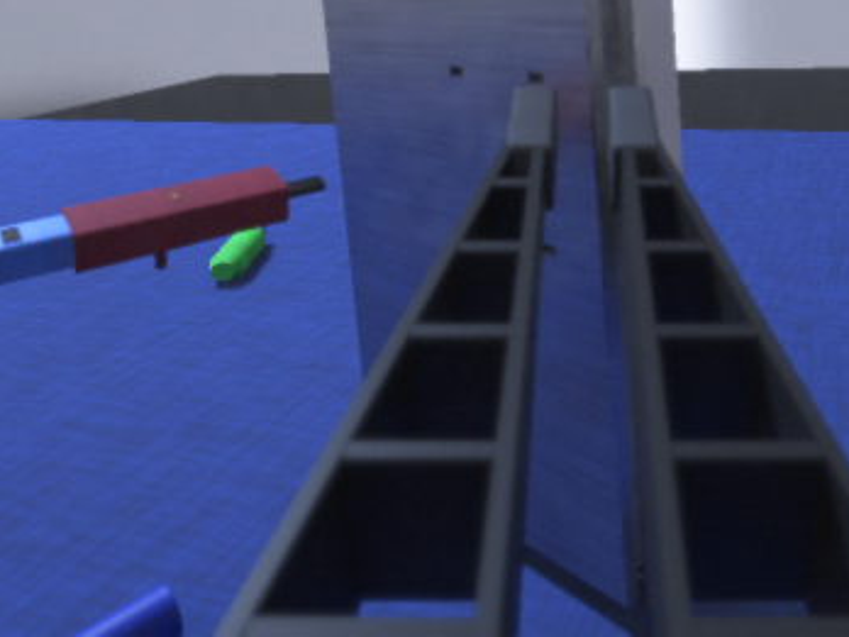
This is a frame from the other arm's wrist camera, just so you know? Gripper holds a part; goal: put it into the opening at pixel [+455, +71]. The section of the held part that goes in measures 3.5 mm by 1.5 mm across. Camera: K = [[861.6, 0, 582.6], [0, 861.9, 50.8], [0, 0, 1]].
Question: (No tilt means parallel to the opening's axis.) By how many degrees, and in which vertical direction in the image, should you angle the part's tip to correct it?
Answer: 2° up
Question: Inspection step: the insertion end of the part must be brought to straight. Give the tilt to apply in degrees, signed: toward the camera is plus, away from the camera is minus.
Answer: -6°
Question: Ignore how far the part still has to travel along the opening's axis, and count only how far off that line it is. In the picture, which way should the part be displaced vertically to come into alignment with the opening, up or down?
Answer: Up
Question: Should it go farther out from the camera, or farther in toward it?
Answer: Farther in toward the camera, 17 mm.
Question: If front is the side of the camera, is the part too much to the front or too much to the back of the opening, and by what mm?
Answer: Too much to the back, 17 mm.
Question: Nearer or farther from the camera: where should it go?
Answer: nearer
